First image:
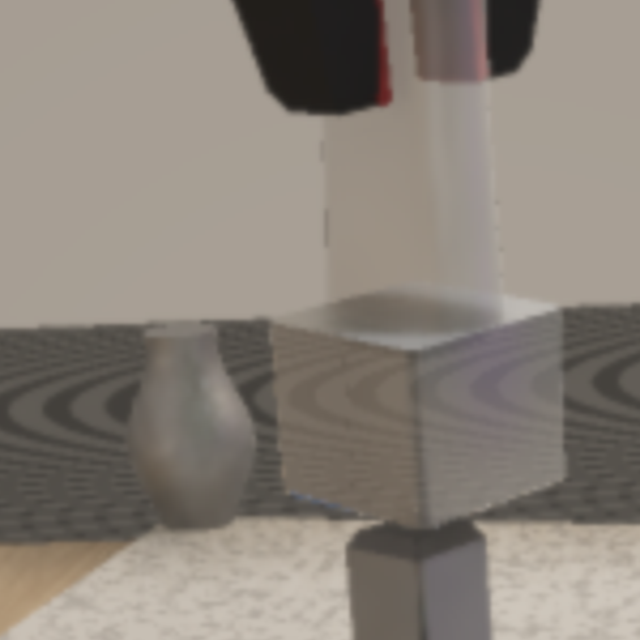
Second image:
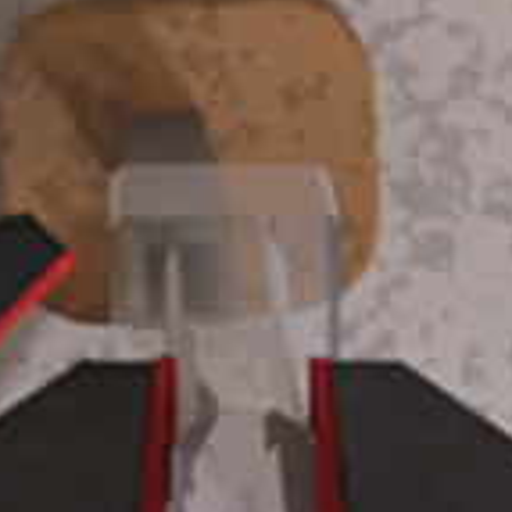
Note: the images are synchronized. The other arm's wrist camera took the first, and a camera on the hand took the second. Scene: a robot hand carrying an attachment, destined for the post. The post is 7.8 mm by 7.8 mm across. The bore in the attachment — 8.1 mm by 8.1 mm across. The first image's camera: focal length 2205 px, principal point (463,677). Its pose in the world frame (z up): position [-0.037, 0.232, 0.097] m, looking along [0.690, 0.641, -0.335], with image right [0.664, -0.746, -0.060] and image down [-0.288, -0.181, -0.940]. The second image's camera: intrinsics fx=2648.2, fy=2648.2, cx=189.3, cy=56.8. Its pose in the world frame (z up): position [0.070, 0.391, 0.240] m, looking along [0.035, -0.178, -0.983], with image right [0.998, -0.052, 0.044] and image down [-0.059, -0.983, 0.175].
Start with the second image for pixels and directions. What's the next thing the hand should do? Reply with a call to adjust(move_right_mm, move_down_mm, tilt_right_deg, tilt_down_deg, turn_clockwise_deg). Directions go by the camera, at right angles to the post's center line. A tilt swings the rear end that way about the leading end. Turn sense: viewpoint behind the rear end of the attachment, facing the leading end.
adjust(-2.6, 1.5, 2, -3, -3)
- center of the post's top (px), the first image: (414,524)
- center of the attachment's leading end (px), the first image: (424,485)
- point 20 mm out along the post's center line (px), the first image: (395,251)
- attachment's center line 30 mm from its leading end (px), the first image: (402,71)
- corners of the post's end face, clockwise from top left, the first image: (355,529), (412,509), (473,520), (416,541)
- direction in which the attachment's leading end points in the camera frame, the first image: [0.04, 0.92, 0.39]
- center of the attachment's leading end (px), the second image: (220,267)
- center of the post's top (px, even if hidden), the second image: (182,280)
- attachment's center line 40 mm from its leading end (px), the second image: (239,478)
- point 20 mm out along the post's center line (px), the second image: (194,358)
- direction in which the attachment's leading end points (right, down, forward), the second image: [-0.02, -0.22, 0.97]
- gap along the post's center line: 2.2 mm
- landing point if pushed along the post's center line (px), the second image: (218,260)
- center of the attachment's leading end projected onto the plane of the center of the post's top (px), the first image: (426,513)
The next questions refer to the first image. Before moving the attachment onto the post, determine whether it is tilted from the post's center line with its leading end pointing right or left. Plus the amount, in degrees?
left, 0.8 degrees
